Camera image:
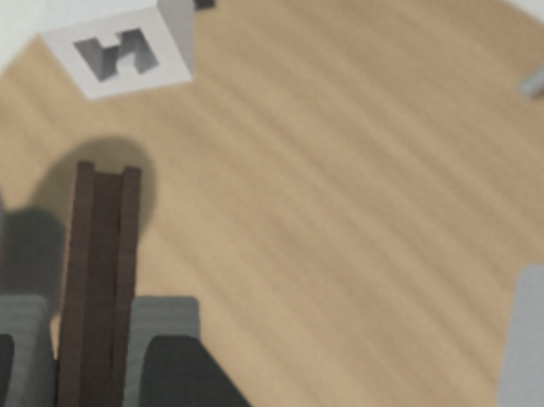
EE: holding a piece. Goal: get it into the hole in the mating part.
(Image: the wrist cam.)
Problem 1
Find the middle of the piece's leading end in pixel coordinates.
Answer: (105, 176)
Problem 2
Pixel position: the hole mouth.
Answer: (118, 56)
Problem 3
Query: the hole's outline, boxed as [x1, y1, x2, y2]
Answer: [75, 29, 160, 81]
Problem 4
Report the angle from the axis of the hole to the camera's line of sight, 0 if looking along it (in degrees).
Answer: 50
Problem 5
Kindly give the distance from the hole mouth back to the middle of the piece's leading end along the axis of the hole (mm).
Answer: 13.8
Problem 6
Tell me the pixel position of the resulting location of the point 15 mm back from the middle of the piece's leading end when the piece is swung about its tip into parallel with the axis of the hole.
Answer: (96, 297)
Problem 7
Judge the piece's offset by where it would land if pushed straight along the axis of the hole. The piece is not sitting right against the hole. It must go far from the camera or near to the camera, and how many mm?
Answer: Near to the camera, by 5.5 mm.
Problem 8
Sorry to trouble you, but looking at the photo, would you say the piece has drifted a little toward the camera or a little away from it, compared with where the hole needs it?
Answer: away
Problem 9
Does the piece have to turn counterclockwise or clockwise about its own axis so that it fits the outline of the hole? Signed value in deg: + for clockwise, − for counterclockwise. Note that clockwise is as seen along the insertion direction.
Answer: -32
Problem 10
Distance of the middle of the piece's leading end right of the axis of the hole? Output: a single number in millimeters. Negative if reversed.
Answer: -0.3
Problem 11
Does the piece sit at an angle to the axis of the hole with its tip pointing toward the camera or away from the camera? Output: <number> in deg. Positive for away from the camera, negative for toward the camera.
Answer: 0
